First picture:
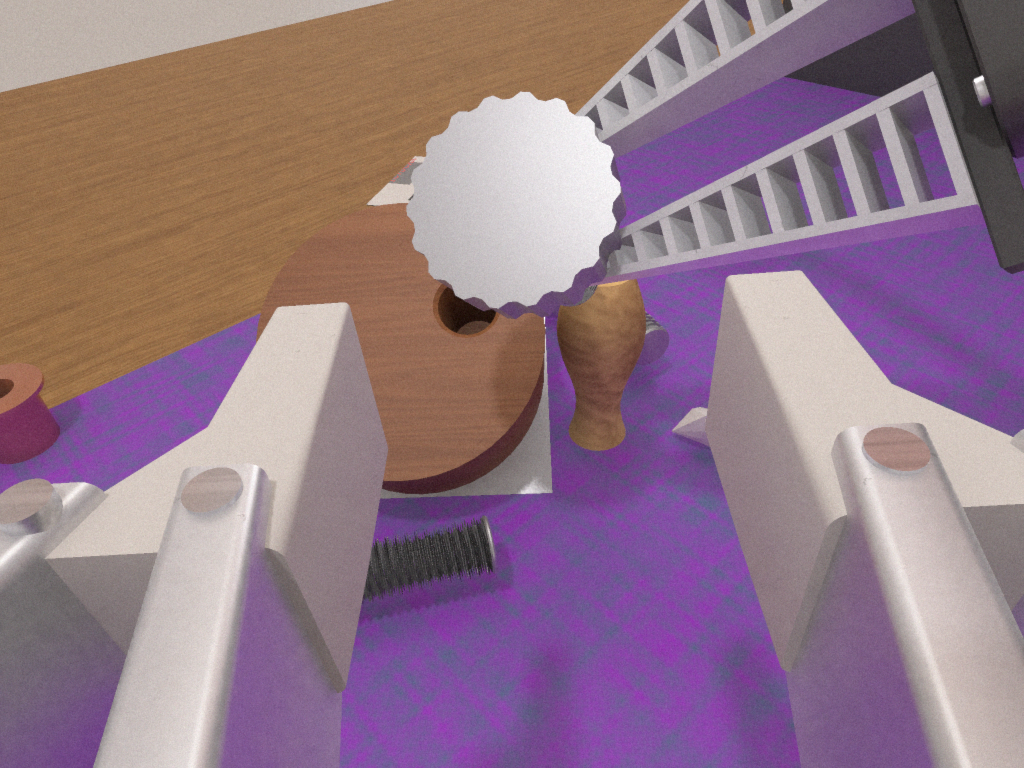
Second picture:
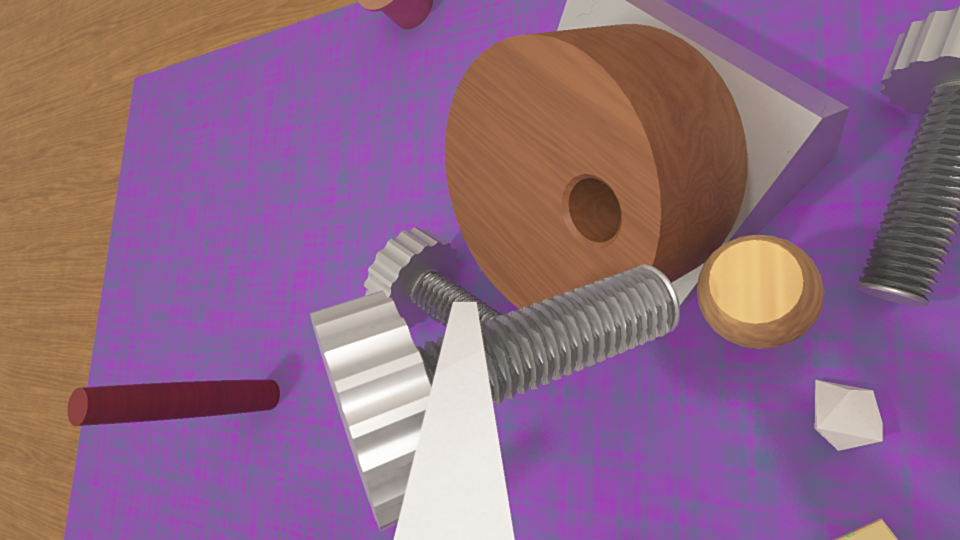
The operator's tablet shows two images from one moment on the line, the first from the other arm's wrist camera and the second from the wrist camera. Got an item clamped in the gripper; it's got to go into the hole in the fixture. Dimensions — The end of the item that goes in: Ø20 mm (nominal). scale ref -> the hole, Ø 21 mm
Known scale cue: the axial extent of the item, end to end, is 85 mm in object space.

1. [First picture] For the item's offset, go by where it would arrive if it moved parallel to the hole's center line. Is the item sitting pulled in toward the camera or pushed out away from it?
Pushed out away from the camera, 1.5 mm.
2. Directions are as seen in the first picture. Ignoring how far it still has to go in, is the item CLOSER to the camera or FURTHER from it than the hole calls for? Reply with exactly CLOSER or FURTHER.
FURTHER
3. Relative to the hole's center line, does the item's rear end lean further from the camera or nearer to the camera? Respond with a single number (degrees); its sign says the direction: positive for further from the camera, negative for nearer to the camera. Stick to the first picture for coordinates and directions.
-9
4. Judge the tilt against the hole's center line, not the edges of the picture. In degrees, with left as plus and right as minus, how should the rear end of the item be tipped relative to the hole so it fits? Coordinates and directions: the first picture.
-12°
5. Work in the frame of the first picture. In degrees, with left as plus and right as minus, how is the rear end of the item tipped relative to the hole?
+12°
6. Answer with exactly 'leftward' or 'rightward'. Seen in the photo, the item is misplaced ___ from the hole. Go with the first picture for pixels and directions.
rightward
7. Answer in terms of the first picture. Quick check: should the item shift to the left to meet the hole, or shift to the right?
It should shift to the left.
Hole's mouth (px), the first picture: (467, 304)
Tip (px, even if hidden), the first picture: (570, 278)
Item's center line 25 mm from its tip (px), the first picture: (557, 261)
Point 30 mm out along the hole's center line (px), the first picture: (457, 271)
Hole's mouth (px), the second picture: (590, 212)
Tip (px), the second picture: (655, 298)
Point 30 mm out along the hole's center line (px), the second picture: (521, 239)
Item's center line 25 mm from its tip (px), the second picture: (577, 328)
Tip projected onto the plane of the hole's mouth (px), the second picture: (683, 282)
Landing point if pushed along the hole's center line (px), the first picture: (569, 292)
